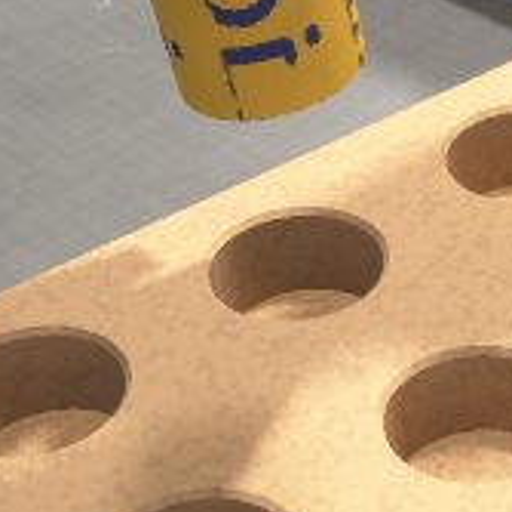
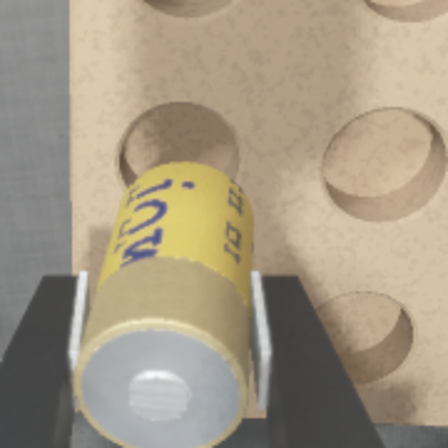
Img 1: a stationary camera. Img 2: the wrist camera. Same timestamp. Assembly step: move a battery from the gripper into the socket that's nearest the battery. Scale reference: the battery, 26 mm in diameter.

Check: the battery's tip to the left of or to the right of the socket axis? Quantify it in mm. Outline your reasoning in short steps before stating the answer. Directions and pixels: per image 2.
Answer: Leading end at [185, 222], socket at [179, 163]
Gap along the axis ≈ 31.0 mm
Pushed straight in, it lands at [182, 160]
Its miss has a component of 3.4 px to the right
Scale that way ≈ 4.55 px/mm
Offset = 3.4 / 4.55 = 0.7 mm
So: 0.7 mm right
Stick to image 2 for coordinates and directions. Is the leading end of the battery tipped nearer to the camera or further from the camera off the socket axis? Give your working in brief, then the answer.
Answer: If it were straight, the battery would be seen about 26° from end-on
It's seen about 30° from end-on
Its back end leans 30 - 26 = 4° further from the camera, so its leading end points nearer to the camera
So: nearer
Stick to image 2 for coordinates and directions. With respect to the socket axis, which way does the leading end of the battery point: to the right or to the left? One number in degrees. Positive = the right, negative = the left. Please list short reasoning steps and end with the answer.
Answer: Leading end at [185, 222]
50 mm back along its center line: [159, 393]
If it were straight, that would be at [192, 374]
The difference has a component of 33.8 px to the left
At about 6.89 px/mm, that's 33.8 / 6.89 = 4.9 mm
Its back end leans asin(4.9 / 50) = 6° that way, so its leading end points to the right
So: 6
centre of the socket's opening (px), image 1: [295, 261]
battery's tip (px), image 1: [273, 71]
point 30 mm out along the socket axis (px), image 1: [267, 78]
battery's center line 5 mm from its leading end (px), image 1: [263, 37]
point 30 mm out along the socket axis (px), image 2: [181, 223]
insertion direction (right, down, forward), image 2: [0.05, -0.48, 0.88]
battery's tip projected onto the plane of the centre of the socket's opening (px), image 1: [302, 261]
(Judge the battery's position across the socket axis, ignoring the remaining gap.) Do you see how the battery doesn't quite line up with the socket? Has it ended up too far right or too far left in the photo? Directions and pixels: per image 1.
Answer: It's ended up too far right.
